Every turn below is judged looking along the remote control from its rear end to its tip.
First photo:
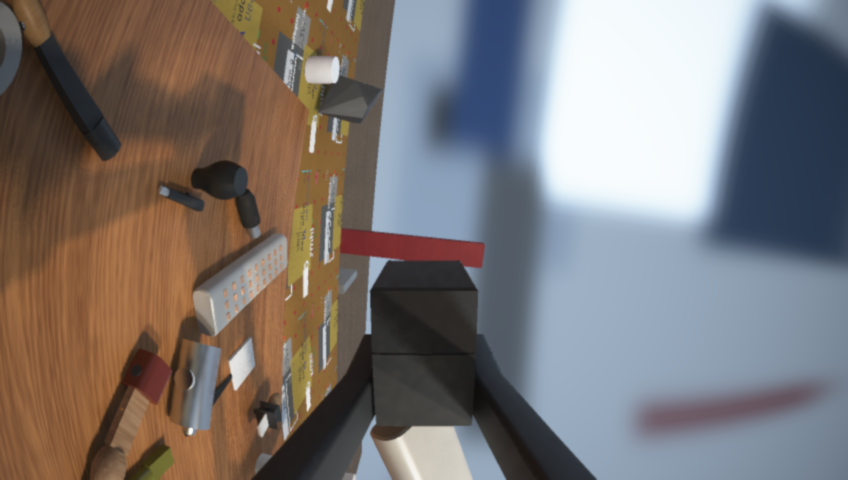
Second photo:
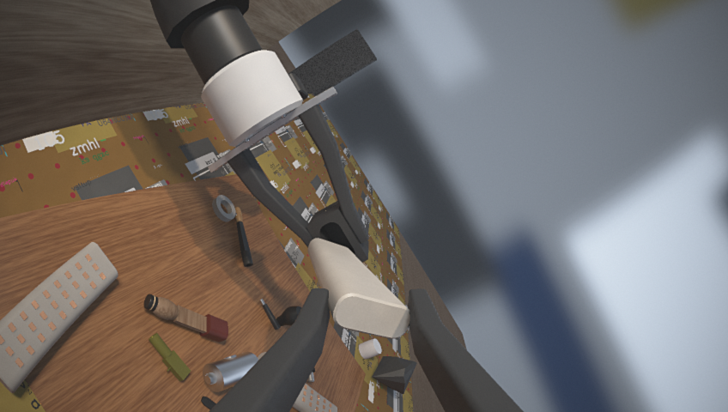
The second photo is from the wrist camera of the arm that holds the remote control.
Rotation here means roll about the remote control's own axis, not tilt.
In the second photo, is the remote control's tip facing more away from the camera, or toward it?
Away
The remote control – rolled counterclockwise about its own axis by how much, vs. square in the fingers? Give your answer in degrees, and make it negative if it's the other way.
-20
